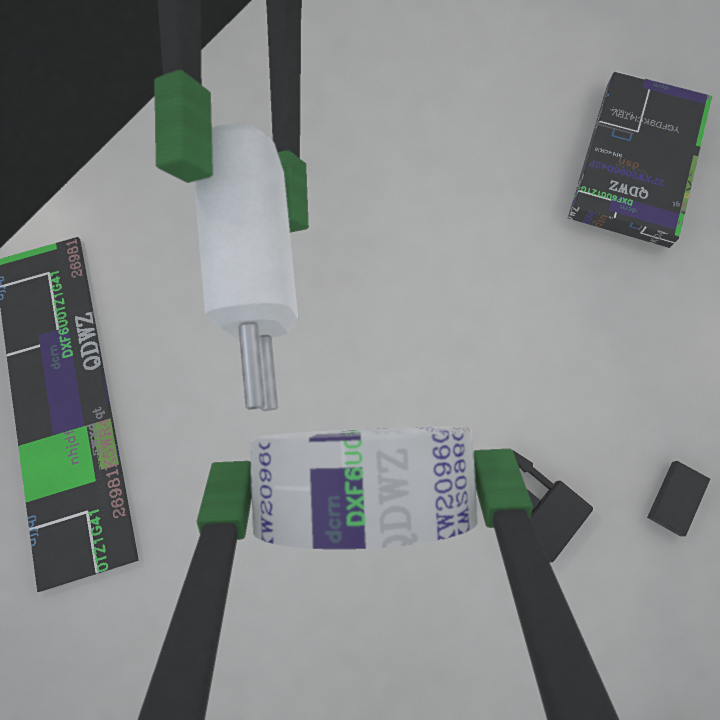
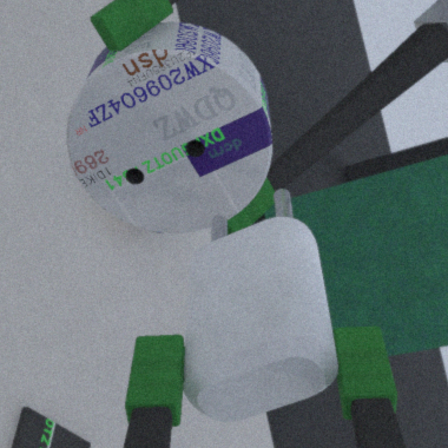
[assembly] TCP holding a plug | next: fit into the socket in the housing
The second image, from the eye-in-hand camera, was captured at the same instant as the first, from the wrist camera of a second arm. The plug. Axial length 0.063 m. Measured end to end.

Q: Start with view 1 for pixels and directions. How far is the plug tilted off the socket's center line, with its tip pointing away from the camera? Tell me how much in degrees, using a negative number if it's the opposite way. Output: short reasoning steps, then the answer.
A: If it were straight, the plug would be seen about 91° from end-on
It's seen about 92° from end-on
Its back end leans 92 - 91 = 1° away from the camera, so its tip points towards the camera
Answer: -1

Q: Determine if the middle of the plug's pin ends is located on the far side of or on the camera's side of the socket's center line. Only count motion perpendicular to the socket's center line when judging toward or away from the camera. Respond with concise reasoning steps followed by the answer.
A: View 1: tip at (263, 409), socket at (350, 431)
View 2: tip at (250, 207), socket at (164, 162)
Let g be the gap along the axis, d the offset away from view 1's camera, and s the offset to the right in view 1
s ≈ -21.1 mm
In view 1 it looks 6.0 mm out along the axis: 1.0 g + 0.03 d = 6.0
In view 2 it looks 25.0 mm across the axis (right is positive): -0.72 d - 0.69 s = 25.0
Solving: g = 6.4 mm, d = -14.5 mm
Answer: Camera's side

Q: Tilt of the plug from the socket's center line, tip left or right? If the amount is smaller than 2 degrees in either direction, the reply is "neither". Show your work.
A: Tip at (263, 409)
50 mm back along its center line: (244, 203)
If it were straight, that would be at (256, 201)
The difference has a component of 12.7 px left
At about 4.19 px/mm, that's 12.7 / 4.19 = 3.0 mm
Its back end leans asin(3.0 / 50) = 3° that way, so its tip points right
Answer: Right

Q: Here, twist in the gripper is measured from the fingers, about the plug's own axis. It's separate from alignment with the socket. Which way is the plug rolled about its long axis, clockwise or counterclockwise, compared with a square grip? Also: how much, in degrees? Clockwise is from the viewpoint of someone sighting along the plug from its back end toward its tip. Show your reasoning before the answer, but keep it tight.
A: Across its tip, its midline runs from (254, 410) to (272, 408)
Square in the fingers, that would run from (255, 410) to (270, 408)
So it's rolled about 24° counterclockwise
Answer: Counterclockwise, 24 degrees

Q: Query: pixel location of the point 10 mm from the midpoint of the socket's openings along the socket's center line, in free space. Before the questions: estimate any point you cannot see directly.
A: (348, 393)

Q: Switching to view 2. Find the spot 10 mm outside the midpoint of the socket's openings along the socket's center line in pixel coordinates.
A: (161, 180)

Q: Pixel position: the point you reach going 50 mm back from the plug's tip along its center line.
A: (258, 342)

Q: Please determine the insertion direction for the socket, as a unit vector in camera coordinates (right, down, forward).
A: [-0.02, -0.55, 0.83]

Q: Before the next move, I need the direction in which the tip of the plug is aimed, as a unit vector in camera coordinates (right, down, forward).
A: [-0.03, -0.60, 0.80]

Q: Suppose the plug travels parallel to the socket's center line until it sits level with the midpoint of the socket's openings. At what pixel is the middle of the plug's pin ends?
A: (249, 195)

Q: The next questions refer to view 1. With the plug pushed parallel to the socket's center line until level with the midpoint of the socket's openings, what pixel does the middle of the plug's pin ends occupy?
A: (264, 438)

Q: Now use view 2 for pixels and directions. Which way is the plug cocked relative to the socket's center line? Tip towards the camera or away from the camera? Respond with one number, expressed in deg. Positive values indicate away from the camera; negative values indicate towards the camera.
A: -3

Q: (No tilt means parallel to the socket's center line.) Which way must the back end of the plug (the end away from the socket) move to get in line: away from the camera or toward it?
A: Toward it
